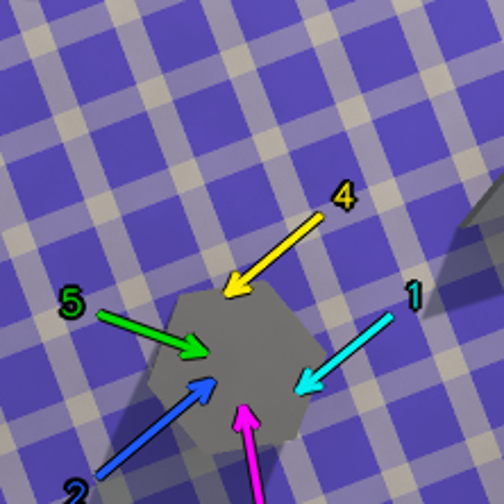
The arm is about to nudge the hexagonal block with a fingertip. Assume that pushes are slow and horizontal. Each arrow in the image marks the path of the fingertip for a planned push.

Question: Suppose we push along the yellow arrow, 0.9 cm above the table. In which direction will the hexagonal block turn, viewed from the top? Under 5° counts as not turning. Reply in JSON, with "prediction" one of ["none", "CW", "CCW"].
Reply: {"prediction": "CCW"}
